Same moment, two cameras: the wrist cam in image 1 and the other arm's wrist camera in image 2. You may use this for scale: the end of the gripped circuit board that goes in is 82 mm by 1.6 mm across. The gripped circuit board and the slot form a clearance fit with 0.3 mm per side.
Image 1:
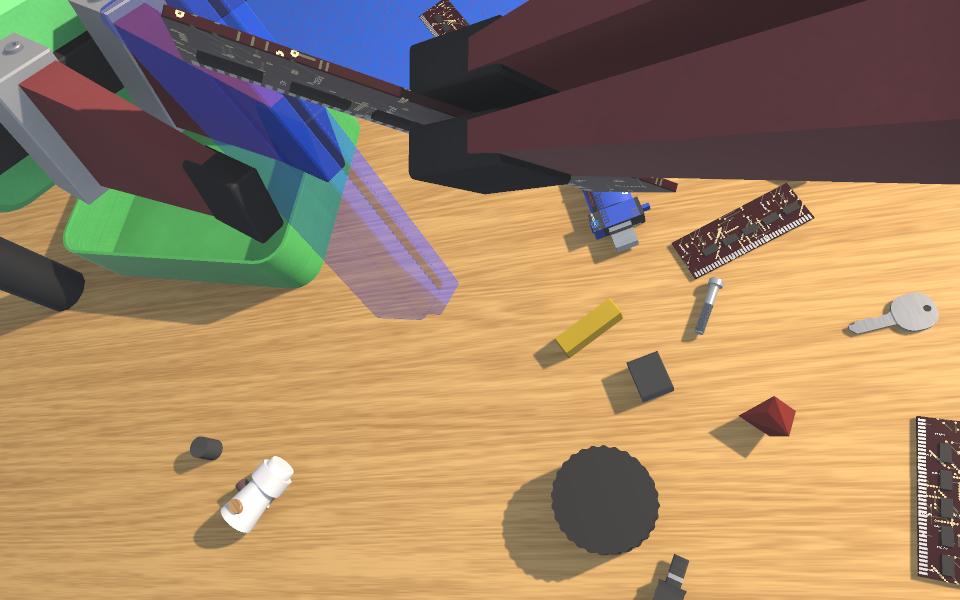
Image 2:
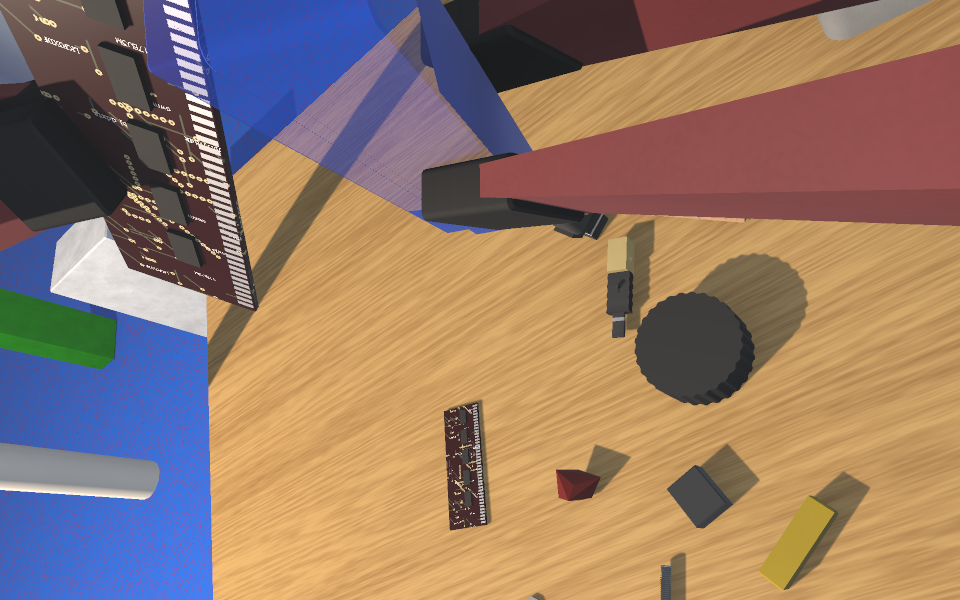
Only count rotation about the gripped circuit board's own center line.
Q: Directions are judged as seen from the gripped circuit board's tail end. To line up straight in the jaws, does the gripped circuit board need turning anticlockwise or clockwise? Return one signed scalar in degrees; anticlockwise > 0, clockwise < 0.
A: 11.7
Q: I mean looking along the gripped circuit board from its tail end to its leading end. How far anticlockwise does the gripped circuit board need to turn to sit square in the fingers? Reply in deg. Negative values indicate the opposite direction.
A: 11.7
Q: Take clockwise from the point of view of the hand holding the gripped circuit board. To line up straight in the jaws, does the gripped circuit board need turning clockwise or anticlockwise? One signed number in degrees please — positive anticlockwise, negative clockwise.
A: 11.7
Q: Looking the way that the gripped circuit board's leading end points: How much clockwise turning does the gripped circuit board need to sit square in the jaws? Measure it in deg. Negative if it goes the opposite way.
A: -11.7
